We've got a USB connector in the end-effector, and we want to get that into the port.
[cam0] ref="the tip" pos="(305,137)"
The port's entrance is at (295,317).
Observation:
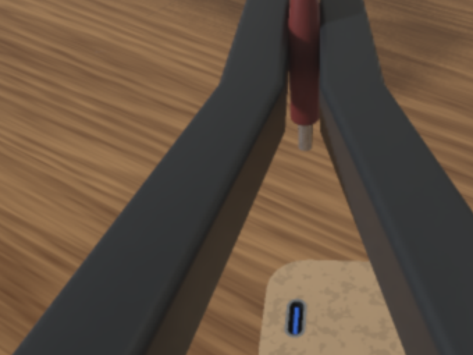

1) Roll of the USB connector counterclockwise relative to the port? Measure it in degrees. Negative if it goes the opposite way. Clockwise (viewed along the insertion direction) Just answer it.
2
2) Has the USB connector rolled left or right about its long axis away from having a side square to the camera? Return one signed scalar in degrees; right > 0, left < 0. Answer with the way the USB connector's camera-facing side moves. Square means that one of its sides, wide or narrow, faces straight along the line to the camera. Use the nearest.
-1
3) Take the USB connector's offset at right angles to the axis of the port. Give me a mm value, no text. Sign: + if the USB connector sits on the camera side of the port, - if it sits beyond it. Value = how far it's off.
-1.9
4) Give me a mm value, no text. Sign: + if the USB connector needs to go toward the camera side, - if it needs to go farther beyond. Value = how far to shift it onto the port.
1.9
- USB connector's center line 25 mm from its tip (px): (304,14)
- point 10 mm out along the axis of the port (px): (295,282)
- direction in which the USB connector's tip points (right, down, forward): [0.00, 0.87, 0.50]
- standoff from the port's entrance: 43.8 mm
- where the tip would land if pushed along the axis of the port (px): (307,310)
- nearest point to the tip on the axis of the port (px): (292,144)
